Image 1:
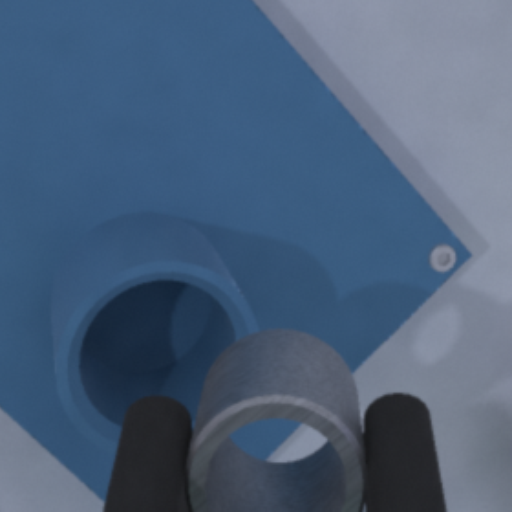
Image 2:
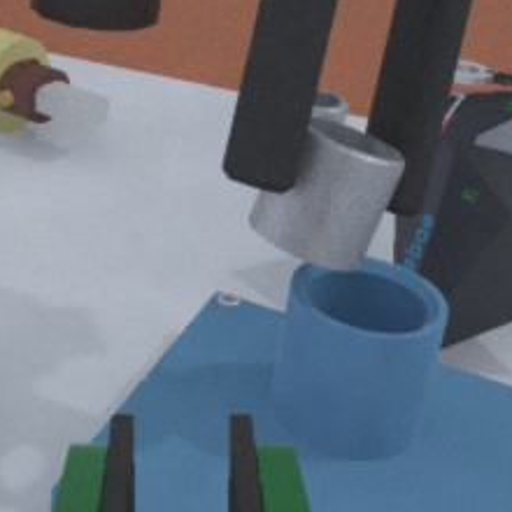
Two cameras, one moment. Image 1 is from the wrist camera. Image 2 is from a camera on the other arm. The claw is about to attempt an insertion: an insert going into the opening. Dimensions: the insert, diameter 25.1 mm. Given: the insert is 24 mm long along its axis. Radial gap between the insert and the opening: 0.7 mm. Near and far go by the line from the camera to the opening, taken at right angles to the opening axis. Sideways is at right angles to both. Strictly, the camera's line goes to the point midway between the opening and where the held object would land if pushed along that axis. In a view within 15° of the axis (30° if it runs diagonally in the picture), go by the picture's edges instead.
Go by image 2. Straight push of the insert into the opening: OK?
Not yet. Tilt the insert's tail end 12 degrees to the left and 10 degrees toward the viewer, pivoting on its leading end. Shift the insert 15 mm to the right and 8 mm away from the viewer. Then push it straight in.
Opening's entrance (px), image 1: [161, 361]
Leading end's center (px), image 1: [279, 405]
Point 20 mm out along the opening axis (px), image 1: [178, 415]
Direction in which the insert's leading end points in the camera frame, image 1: [-0.01, -0.11, 0.99]
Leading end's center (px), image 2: [304, 240]
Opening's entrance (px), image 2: [368, 293]
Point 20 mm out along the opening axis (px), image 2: [386, 211]
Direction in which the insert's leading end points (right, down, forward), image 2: [-0.34, 0.91, 0.25]
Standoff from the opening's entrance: 13 mm
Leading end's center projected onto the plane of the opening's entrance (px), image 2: [294, 296]
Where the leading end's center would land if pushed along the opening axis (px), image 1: [260, 370]
